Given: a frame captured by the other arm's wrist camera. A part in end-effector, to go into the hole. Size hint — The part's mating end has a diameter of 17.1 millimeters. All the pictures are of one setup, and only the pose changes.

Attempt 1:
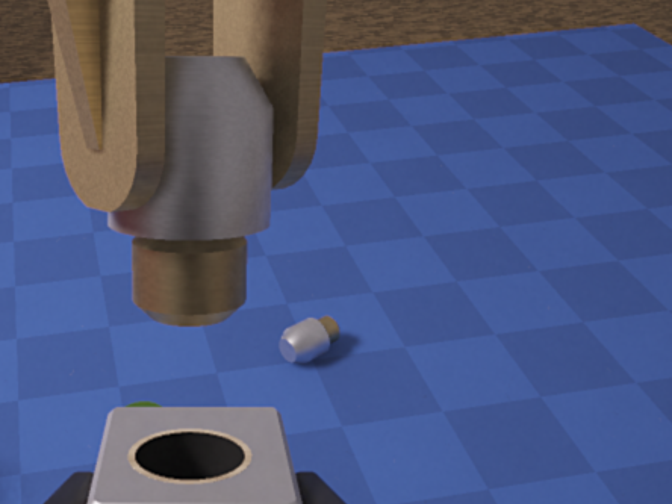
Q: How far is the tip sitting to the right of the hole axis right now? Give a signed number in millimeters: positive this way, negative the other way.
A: 0.0
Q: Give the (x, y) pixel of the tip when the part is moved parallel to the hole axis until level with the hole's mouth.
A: x=189, y=454
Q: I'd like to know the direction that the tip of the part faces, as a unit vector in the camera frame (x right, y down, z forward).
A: [0.00, 0.95, 0.31]

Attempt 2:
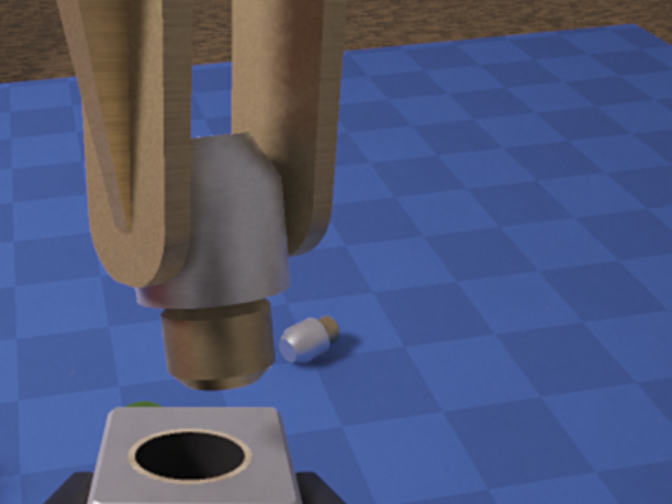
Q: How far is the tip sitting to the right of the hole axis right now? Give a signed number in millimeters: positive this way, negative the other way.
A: +5.2
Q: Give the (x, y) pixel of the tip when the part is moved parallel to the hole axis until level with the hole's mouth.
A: x=222, y=450
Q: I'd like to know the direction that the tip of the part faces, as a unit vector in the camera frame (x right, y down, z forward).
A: [0.11, 0.97, 0.22]

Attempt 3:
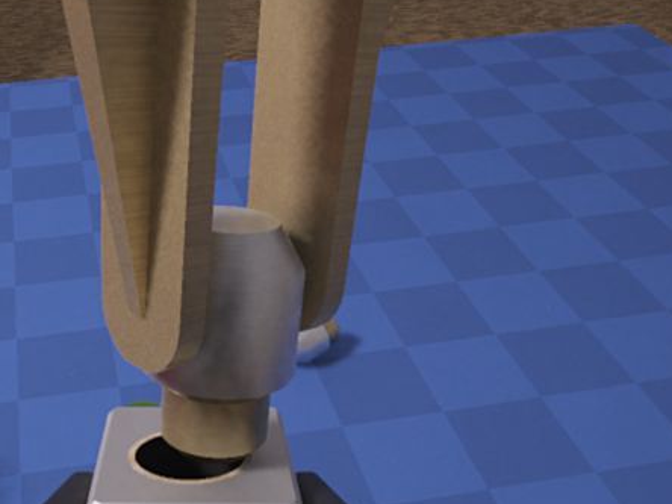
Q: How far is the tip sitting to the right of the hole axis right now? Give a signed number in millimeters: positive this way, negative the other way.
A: +3.7
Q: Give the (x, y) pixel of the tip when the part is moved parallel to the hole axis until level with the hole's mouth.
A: x=212, y=449
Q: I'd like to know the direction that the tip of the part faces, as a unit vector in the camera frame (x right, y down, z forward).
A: [-0.05, 0.93, 0.37]

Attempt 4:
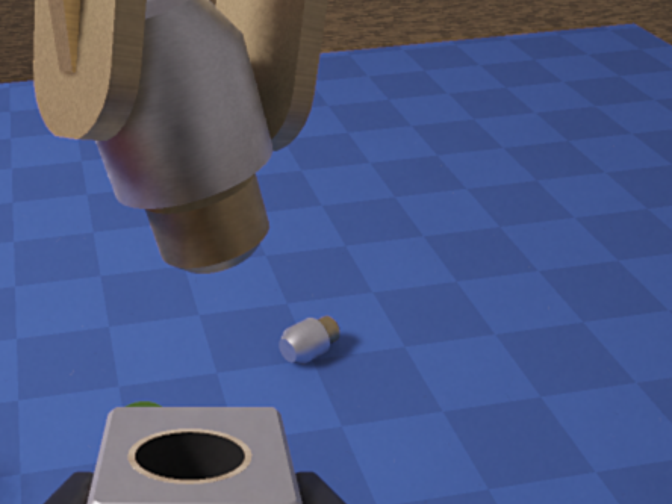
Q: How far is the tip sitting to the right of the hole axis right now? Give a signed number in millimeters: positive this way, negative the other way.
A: +4.5
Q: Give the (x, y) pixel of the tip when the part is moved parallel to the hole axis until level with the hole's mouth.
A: x=217, y=443
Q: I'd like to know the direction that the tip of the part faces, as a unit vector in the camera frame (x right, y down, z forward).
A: [0.28, 0.82, 0.49]

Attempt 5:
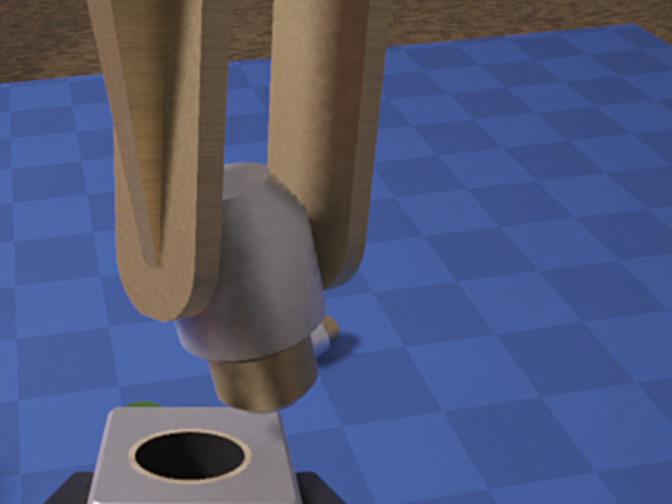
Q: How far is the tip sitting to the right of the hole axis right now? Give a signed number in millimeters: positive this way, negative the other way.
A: +12.8
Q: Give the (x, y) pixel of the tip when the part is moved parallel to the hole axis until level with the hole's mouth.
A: x=268, y=433
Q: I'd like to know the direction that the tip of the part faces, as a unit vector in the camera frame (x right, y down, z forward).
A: [0.24, 0.85, 0.47]

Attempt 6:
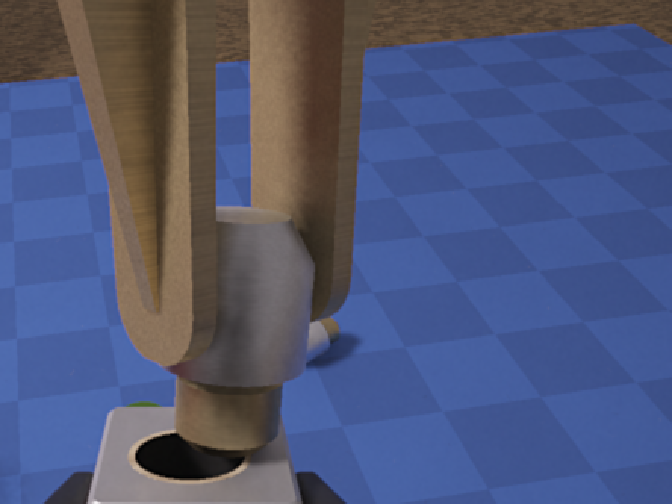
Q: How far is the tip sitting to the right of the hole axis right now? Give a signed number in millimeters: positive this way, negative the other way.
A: +5.7
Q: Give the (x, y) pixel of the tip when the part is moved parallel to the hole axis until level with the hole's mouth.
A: x=225, y=444
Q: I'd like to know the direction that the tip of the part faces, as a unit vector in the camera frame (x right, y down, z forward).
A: [-0.05, 0.96, 0.29]

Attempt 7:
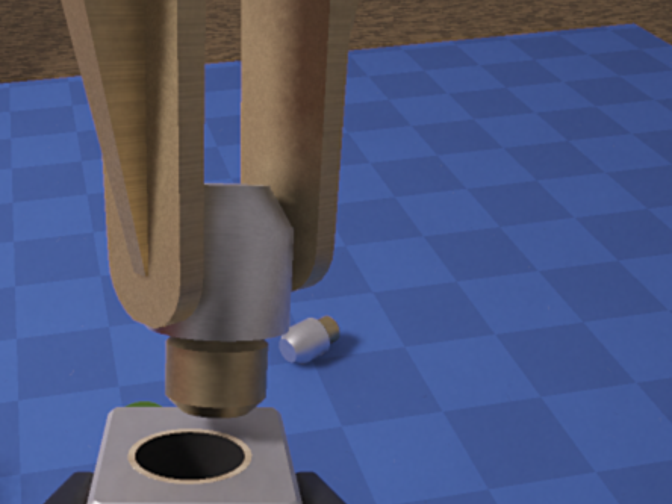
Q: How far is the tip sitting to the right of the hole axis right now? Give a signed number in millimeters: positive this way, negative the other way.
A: +4.1
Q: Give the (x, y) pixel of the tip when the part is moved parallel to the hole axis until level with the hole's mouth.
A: x=215, y=429
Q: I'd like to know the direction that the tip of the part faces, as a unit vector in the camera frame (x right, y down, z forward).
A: [-0.02, 0.98, 0.18]

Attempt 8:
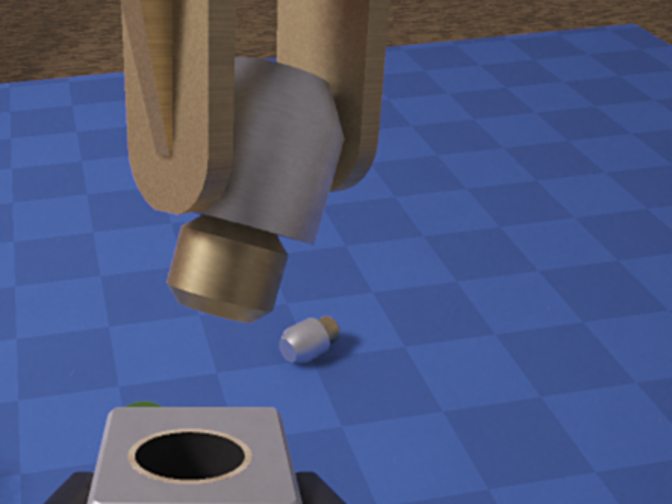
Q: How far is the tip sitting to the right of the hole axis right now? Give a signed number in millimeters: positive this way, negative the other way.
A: +4.0
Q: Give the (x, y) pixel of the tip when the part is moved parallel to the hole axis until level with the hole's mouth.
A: x=214, y=445
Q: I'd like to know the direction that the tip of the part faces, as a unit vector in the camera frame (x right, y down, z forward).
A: [-0.26, 0.96, 0.11]
